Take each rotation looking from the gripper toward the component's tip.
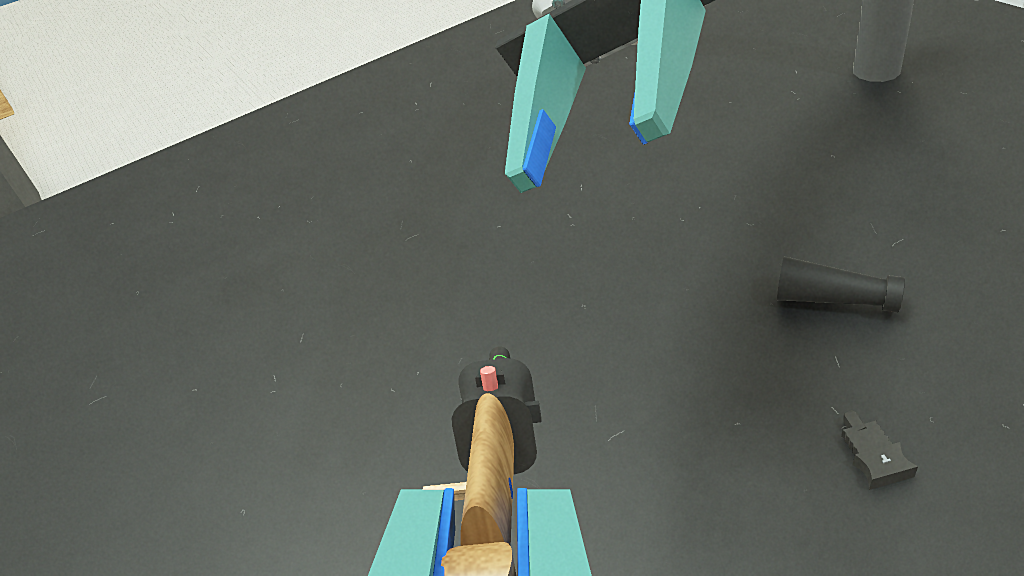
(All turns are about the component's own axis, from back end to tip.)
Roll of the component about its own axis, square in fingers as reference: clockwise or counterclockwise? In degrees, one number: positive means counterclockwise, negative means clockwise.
+8.0
